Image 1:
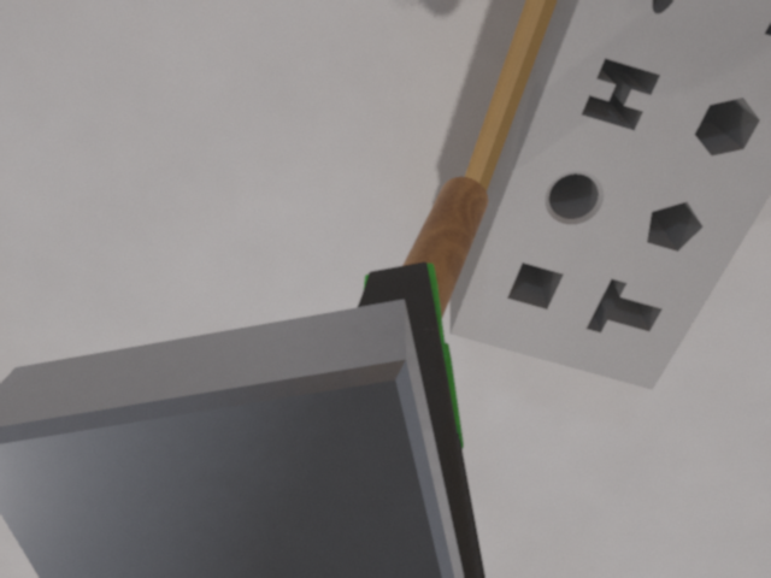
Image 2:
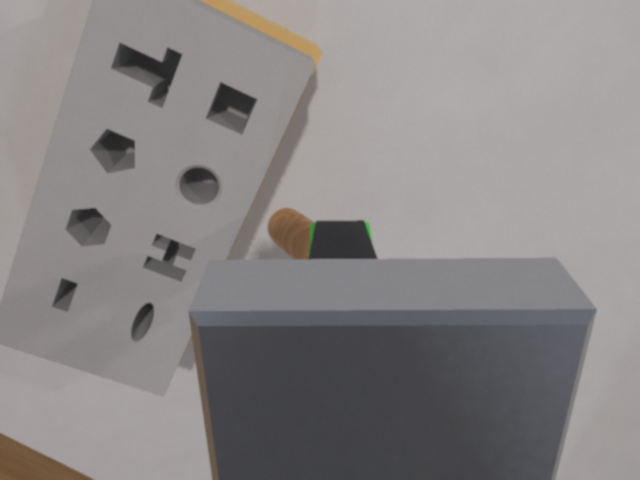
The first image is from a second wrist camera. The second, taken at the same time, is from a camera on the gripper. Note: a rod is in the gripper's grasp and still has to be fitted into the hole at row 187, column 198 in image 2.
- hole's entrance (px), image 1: (574, 198)
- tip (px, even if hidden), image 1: (464, 196)
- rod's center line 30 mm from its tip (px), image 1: (438, 255)
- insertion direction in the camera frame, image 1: [0.09, -0.49, 0.87]
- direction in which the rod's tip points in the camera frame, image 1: [0.32, -0.62, 0.71]
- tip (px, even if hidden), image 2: (285, 226)
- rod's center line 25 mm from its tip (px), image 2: (306, 242)
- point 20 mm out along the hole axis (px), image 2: (191, 204)
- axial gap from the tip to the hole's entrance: 14 mm
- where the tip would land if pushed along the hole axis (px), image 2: (284, 212)
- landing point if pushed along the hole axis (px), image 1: (464, 179)

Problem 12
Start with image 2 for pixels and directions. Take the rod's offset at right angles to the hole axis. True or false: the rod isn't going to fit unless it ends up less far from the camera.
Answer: True

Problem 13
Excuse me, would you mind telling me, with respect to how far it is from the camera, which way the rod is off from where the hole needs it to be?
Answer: Too far from the camera

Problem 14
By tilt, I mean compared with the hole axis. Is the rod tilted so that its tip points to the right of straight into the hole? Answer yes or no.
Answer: no

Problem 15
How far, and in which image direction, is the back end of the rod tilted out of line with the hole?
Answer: 14° to the right

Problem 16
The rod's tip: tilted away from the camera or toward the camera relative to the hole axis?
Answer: away

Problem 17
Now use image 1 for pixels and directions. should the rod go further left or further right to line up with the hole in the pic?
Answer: further right

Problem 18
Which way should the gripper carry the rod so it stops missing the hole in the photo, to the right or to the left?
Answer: It should carry it to the right.
